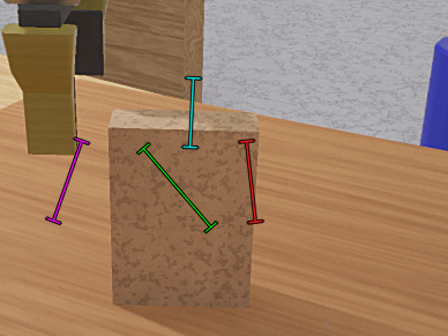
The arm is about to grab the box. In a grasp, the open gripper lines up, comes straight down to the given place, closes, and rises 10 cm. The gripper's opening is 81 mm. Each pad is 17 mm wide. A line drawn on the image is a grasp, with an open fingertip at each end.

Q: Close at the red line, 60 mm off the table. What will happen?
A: It's held firmly, and lifts cleanly.
